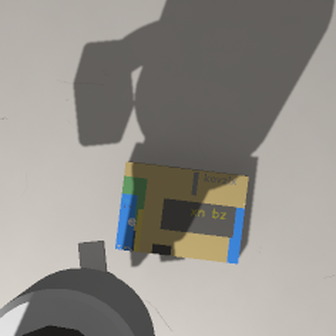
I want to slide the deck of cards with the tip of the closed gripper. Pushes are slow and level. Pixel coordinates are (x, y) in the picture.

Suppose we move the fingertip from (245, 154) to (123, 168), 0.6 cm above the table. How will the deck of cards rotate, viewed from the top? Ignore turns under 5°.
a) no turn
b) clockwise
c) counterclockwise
c
